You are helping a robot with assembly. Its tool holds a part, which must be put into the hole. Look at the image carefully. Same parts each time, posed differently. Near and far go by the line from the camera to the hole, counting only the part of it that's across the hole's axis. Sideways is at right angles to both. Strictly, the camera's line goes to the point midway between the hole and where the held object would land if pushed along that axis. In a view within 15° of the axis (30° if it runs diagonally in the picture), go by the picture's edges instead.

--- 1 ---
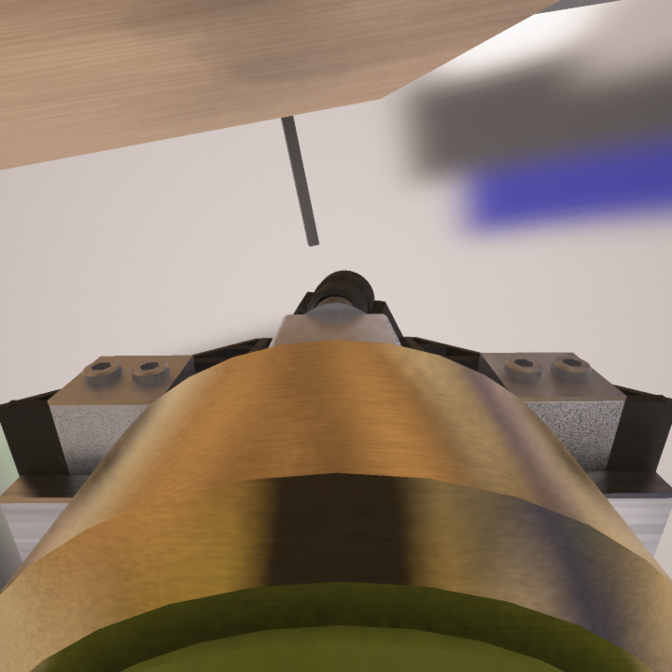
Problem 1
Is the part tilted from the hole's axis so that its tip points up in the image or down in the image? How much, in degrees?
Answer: 0°
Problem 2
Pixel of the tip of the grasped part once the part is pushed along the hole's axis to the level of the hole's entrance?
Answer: [337, 312]
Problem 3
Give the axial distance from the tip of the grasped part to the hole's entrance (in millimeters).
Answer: 3.8

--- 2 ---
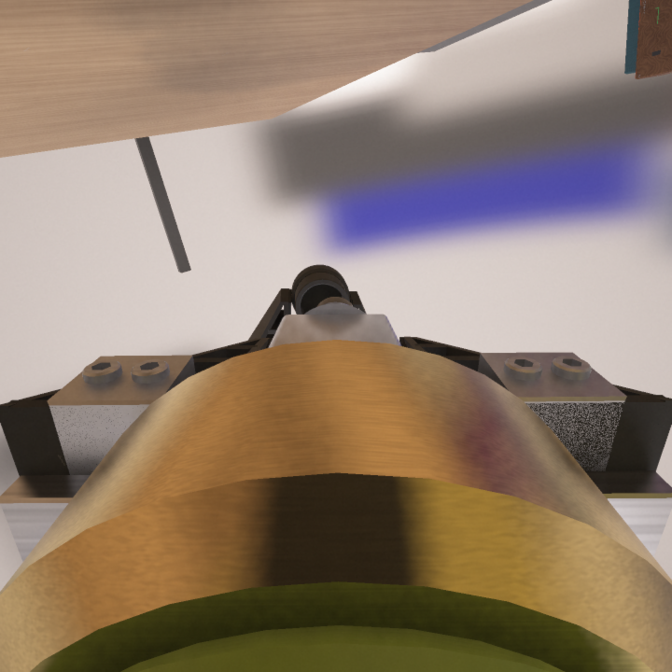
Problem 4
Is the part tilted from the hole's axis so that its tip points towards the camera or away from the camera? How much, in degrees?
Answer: 2° towards
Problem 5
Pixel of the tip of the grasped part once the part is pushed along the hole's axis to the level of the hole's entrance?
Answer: [332, 306]
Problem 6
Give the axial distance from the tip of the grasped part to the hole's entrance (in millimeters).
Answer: 13.2

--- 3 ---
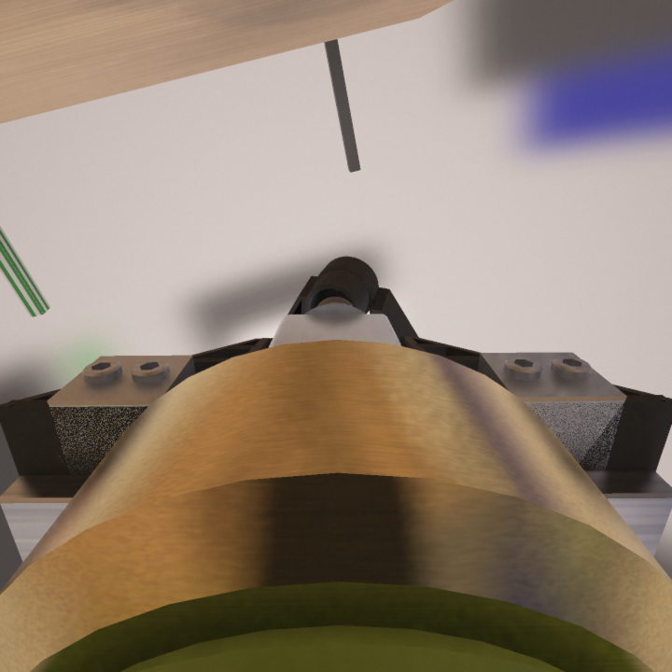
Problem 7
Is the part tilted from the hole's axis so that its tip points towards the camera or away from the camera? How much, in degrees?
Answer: 18° away
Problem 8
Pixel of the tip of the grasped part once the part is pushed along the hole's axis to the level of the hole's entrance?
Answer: [337, 312]
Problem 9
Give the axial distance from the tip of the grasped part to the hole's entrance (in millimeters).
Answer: 2.8

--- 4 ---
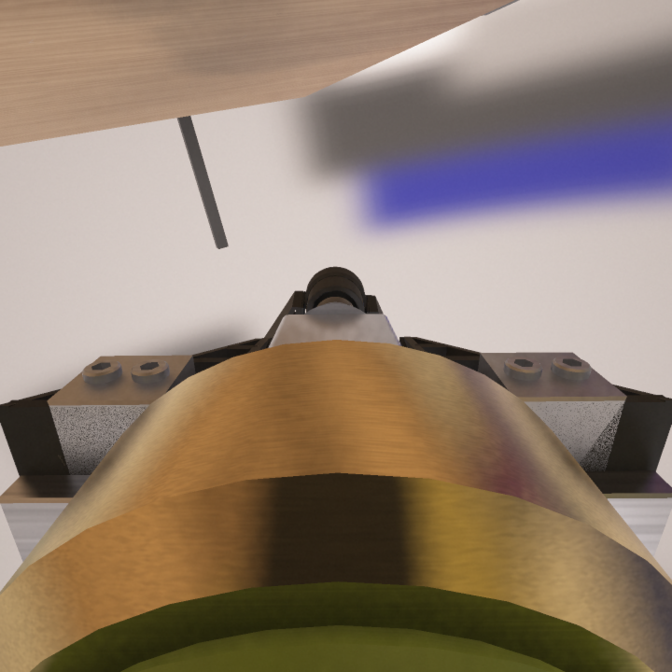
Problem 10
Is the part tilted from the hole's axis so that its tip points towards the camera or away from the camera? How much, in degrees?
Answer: 0°
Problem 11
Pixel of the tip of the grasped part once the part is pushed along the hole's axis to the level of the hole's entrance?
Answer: [335, 314]
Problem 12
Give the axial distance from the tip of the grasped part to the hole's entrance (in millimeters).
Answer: 2.1

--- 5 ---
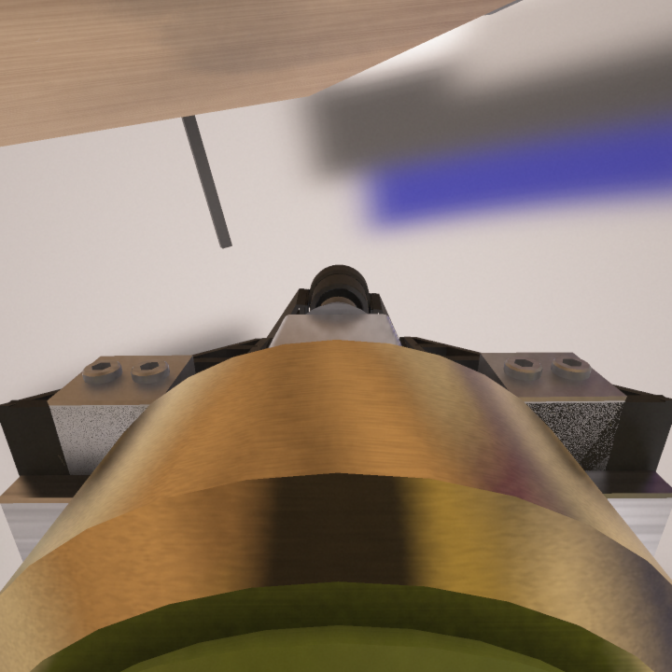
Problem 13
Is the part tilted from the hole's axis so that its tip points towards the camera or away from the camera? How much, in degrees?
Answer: 0°
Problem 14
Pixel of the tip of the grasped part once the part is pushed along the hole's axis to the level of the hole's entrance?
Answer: [338, 313]
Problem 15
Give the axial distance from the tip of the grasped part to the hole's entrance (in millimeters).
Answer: 2.9

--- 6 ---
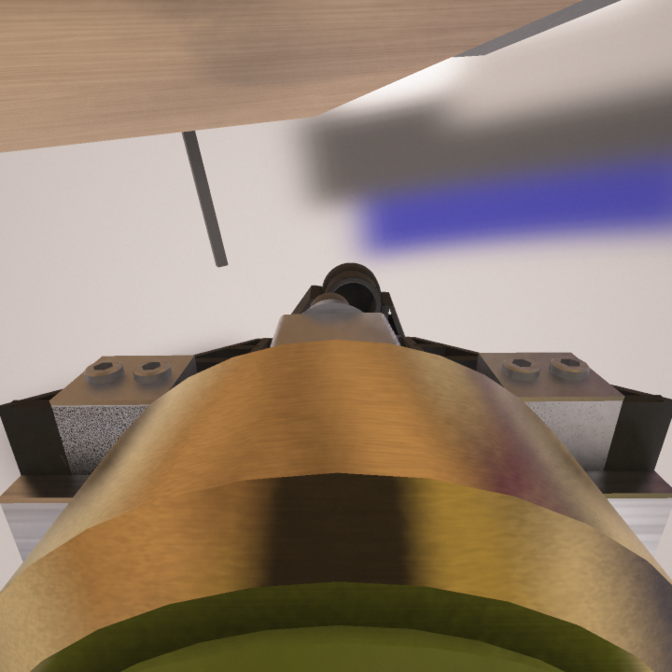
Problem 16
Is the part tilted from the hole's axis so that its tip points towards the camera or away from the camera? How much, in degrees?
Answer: 6° towards
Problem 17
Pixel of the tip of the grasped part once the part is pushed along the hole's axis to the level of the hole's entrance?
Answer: [330, 306]
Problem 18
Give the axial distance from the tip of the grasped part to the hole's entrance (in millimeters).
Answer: 8.2

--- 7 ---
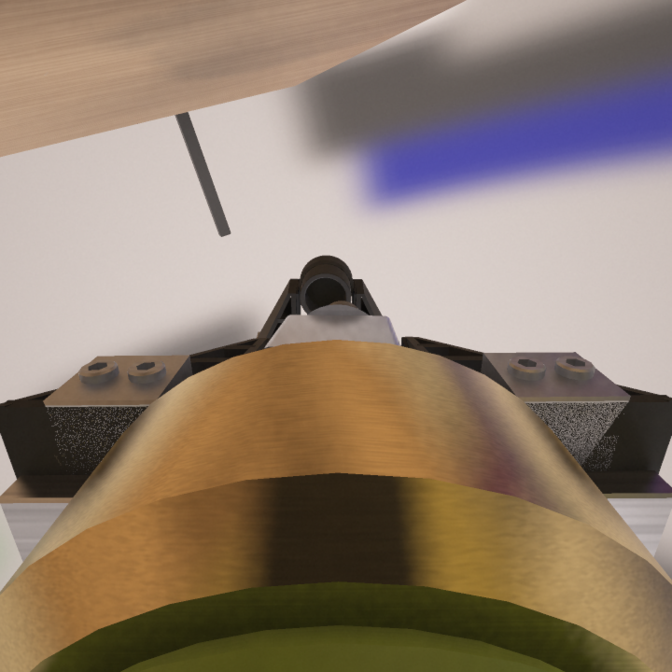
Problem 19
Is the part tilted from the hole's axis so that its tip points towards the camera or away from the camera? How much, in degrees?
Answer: 5° away
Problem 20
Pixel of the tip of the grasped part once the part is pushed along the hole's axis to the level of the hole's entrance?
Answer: [340, 297]
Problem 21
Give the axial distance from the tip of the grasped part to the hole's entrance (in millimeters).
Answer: 26.4

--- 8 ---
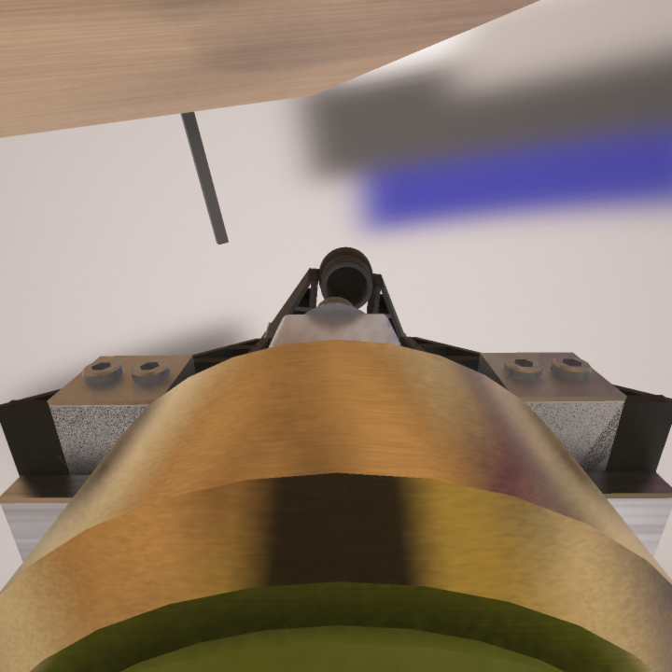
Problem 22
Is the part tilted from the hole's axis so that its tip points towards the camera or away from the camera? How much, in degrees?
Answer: 0°
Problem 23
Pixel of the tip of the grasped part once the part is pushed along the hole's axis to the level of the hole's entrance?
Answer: [335, 295]
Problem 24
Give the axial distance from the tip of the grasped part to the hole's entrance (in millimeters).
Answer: 26.8
